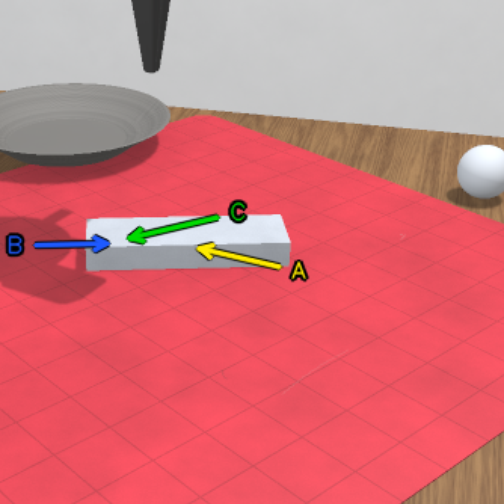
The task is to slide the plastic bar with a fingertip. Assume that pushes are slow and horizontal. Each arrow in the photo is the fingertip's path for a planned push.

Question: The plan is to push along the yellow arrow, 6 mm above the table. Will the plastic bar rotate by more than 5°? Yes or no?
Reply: Yes
